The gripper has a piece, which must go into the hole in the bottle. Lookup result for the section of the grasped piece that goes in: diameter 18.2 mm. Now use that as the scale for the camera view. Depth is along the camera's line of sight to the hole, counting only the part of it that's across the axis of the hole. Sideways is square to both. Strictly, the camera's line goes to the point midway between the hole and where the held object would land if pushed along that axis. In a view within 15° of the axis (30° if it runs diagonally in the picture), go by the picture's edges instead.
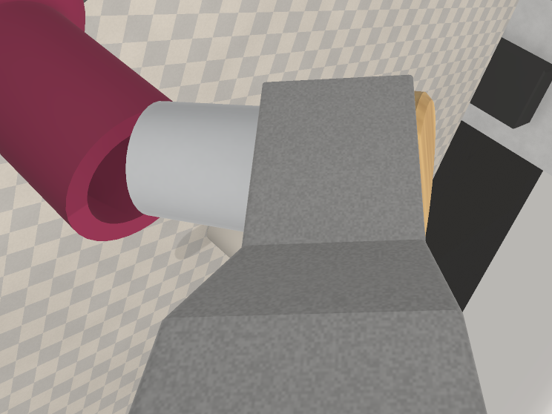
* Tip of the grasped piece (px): (158, 158)
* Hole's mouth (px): (139, 176)
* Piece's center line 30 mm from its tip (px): (356, 180)
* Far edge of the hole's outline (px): (165, 197)
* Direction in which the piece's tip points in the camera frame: [-0.97, -0.10, 0.22]
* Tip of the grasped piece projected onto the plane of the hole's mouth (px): (128, 132)
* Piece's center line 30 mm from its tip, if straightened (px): (303, 282)
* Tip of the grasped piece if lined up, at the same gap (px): (167, 200)

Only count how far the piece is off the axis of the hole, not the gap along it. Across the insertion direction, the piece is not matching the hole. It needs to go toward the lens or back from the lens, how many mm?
Back from the lens, 9.2 mm.

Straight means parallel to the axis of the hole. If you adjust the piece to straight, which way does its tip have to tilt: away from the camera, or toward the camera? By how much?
Away from the camera, 2 degrees

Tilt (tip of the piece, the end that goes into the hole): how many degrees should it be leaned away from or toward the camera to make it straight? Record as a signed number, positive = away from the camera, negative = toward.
2°

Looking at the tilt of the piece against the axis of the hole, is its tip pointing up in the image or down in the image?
Down

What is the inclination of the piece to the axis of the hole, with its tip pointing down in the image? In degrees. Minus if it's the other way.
30
